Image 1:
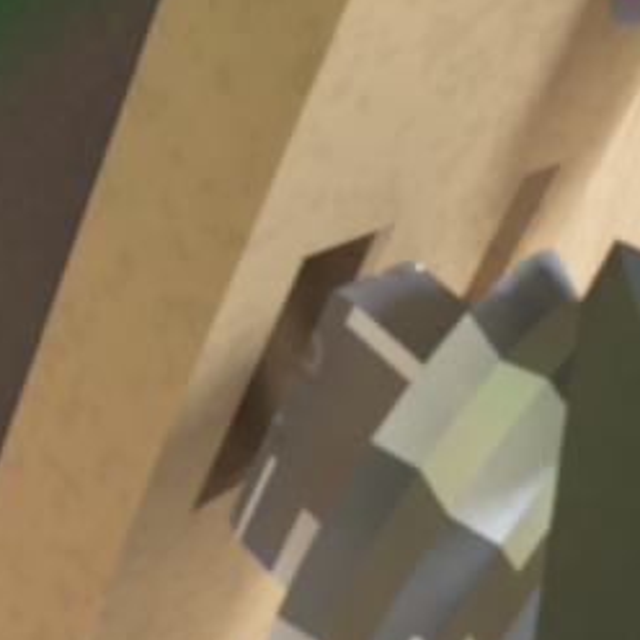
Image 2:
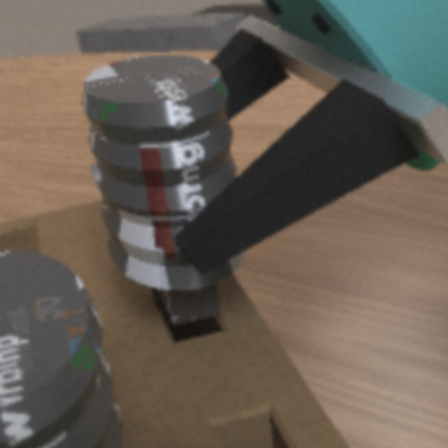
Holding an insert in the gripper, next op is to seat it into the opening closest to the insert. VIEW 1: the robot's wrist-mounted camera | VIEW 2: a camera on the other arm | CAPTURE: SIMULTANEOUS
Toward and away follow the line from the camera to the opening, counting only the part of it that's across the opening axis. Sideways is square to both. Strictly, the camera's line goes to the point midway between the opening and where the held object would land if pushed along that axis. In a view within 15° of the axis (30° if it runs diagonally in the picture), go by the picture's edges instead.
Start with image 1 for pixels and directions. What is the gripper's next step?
It's lined up and straight, so slide it straight in.
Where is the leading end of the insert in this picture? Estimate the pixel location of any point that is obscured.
(316, 389)
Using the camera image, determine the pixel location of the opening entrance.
(293, 367)
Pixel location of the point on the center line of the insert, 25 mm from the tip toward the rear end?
(494, 558)
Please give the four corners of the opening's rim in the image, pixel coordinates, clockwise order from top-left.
(307, 262), (387, 232), (282, 454), (200, 502)
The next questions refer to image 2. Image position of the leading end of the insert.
(182, 293)
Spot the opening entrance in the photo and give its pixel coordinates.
(184, 306)
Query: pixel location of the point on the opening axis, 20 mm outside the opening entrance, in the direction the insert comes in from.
(173, 231)
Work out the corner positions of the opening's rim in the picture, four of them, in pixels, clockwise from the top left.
(150, 285), (193, 275), (223, 329), (175, 340)
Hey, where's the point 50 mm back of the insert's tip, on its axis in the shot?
(152, 93)
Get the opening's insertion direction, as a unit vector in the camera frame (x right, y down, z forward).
[0.09, 0.84, 0.53]
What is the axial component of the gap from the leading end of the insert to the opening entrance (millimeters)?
3.5 mm
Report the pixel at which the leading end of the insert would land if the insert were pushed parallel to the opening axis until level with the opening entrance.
(185, 306)
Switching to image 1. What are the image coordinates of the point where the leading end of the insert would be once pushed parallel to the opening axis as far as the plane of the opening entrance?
(293, 367)
